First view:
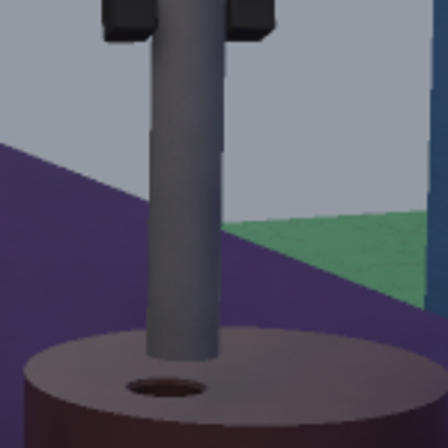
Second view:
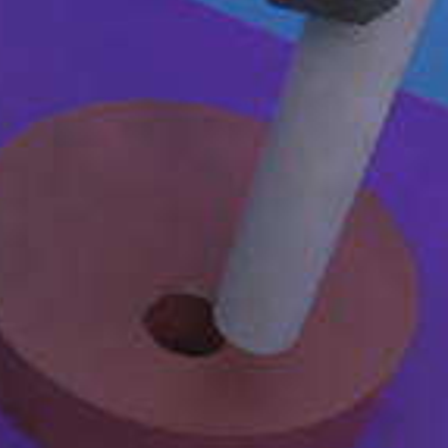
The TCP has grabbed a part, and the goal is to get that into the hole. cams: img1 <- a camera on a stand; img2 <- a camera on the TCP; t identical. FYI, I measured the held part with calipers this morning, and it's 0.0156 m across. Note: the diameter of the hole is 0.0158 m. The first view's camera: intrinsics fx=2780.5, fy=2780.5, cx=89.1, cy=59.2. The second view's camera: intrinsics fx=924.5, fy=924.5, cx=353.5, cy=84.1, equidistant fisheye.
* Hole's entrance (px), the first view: [166, 387]
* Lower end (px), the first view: [182, 353]
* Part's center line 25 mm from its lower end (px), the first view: [184, 238]
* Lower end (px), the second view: [256, 319]
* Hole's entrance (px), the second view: [188, 320]
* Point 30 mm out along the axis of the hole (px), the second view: [221, 202]
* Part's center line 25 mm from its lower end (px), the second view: [293, 216]
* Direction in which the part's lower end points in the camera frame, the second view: [-0.30, 0.81, 0.51]
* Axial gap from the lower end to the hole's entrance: 10.3 mm
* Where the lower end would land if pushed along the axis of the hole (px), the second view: [244, 355]
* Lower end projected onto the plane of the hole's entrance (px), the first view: [181, 400]

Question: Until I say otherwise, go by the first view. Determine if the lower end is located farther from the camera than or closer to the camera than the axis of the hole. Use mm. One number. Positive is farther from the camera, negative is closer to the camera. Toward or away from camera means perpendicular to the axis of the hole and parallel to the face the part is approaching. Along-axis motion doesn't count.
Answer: -12.0

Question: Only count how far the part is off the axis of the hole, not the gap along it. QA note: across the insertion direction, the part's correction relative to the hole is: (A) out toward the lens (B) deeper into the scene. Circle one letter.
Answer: B

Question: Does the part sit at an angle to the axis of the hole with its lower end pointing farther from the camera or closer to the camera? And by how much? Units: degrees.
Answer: 0.0°
